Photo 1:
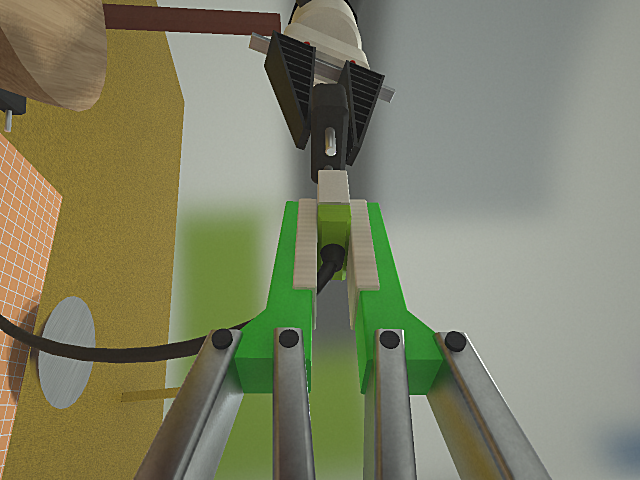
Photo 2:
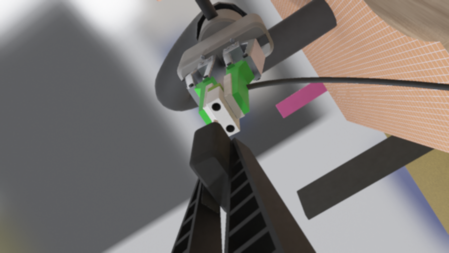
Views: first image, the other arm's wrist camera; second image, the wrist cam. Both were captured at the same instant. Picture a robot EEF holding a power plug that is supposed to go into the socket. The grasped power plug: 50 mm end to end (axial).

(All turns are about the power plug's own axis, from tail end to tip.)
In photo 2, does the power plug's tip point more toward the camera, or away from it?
away
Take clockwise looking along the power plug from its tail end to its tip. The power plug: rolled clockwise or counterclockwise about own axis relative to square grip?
clockwise
